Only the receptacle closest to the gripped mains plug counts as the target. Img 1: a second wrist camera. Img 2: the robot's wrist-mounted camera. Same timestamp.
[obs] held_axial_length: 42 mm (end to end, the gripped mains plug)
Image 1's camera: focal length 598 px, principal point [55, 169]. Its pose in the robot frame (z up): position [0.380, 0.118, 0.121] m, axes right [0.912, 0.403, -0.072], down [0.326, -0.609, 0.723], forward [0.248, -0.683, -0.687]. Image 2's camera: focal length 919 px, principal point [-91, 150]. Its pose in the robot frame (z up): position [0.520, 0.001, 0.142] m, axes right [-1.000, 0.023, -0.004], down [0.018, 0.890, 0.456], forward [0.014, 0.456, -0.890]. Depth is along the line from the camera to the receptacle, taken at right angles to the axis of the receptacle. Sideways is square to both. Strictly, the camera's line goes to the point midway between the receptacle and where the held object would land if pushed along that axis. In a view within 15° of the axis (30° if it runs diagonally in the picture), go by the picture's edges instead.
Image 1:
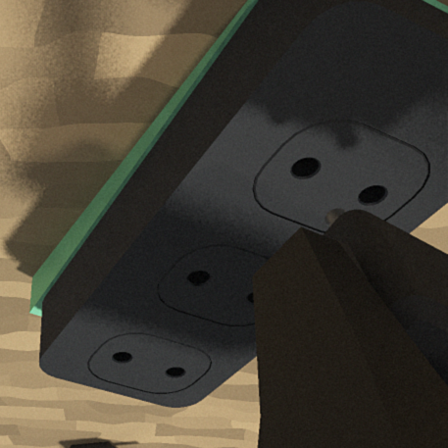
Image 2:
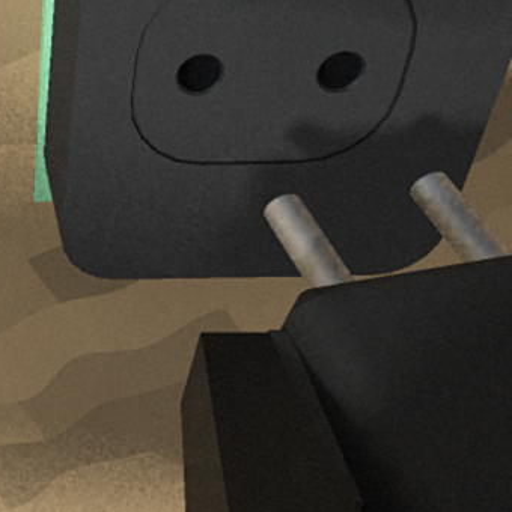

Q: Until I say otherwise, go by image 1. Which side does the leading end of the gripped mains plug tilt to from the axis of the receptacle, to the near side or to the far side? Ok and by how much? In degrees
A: Far side, 16°
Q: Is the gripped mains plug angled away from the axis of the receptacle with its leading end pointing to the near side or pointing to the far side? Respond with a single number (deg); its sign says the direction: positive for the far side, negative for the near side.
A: 16
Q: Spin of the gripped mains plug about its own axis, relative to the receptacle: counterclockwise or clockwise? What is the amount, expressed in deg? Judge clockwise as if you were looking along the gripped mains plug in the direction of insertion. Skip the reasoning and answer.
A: Clockwise, 1°
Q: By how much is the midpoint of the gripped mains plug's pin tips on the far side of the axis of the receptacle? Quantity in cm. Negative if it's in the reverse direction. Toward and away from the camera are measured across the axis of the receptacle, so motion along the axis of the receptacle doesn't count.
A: -0.51
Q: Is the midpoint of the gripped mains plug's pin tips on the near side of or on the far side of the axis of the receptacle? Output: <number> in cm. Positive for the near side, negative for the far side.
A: 0.51
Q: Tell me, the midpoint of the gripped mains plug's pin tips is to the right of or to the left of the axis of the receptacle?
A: Right
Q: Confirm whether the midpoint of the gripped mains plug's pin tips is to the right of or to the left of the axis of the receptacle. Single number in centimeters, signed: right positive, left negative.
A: 0.17
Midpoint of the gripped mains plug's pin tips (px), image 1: [378, 239]
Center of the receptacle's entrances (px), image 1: [339, 182]
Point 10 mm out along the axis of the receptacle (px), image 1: [355, 213]
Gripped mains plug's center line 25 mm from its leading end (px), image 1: [437, 323]
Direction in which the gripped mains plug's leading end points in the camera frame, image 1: [0.12, -0.42, 0.90]
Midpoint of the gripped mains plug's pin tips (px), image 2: [353, 192]
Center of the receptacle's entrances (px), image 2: [270, 73]
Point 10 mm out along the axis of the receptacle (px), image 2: [296, 111]
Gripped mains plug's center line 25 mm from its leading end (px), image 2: [488, 376]
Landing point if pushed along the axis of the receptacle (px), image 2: [289, 99]
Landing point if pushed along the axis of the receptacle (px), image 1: [340, 164]
